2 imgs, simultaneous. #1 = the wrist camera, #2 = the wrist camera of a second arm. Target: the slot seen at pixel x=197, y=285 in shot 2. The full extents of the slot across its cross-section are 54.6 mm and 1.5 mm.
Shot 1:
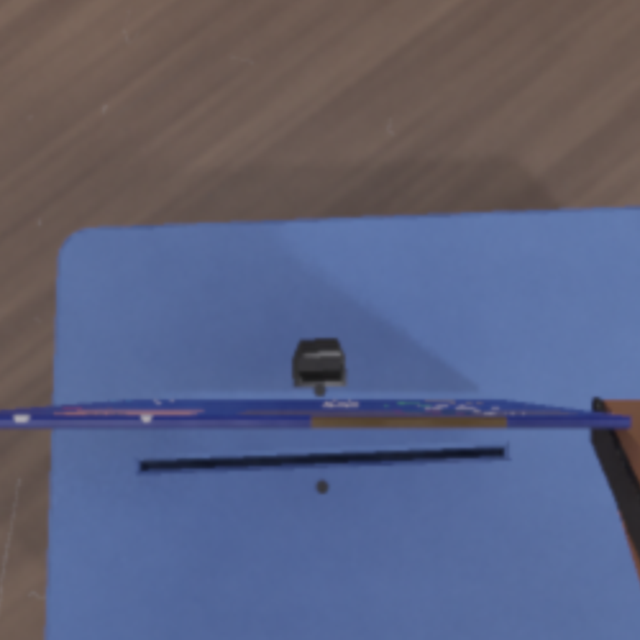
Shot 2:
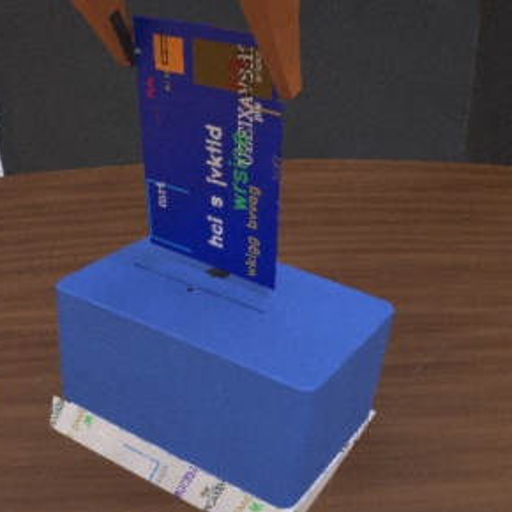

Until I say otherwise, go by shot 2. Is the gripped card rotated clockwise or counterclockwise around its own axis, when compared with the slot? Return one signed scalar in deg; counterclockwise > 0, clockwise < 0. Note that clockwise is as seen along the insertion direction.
-2

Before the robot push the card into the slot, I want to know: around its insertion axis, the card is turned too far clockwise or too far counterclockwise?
Too far clockwise

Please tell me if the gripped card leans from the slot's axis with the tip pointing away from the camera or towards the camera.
Away

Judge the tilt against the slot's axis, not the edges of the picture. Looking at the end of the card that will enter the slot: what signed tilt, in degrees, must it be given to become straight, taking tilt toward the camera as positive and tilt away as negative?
8°

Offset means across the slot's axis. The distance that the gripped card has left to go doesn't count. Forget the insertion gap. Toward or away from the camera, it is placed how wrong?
Too far away from the camera

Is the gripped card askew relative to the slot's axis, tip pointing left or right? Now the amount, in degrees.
5° right

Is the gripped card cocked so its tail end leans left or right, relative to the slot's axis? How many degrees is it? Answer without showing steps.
5° left
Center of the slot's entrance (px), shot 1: [321, 458]
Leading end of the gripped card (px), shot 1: [316, 402]
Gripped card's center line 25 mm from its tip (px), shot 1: [309, 405]
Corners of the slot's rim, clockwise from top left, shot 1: [144, 459], [499, 445], [499, 456], [143, 470]
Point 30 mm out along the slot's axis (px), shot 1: [311, 434]
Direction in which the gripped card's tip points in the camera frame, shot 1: [0.00, 0.12, 0.99]
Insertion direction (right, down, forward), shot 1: [0.01, 0.28, 0.96]
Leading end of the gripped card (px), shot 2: [209, 264]
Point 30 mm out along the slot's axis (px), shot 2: [202, 205]
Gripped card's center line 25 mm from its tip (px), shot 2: [207, 202]
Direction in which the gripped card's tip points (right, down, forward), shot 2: [0.03, 0.69, 0.72]
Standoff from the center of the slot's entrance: 5.3 mm
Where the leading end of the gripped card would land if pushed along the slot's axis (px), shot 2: [208, 278]
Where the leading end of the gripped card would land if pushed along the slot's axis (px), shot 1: [318, 407]

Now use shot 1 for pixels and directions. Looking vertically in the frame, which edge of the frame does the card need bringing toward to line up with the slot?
The bottom edge
